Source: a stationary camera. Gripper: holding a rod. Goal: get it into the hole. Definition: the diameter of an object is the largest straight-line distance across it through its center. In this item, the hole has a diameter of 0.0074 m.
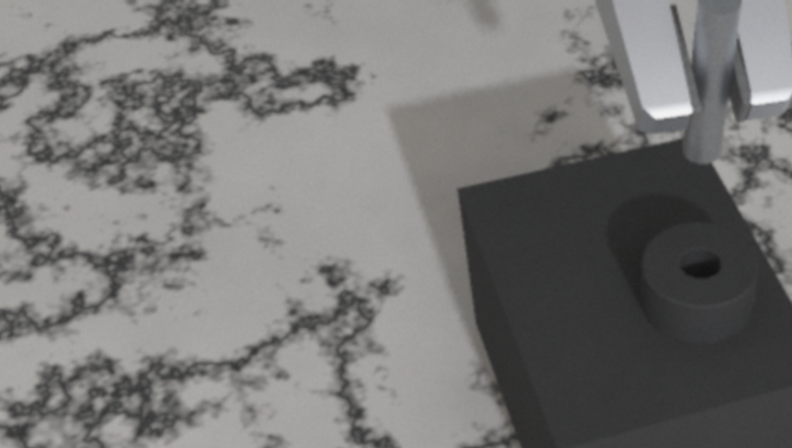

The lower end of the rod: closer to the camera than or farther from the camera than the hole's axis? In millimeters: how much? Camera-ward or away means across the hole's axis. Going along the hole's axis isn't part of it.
4.4 mm farther
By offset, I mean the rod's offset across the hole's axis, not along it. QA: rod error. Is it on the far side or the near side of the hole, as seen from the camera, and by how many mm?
Far side, 4.4 mm
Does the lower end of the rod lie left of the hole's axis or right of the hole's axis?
left
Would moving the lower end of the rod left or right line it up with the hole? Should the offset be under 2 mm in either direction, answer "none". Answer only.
none
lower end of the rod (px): (701, 150)
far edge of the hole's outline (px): (701, 248)
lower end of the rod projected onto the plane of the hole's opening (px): (693, 244)
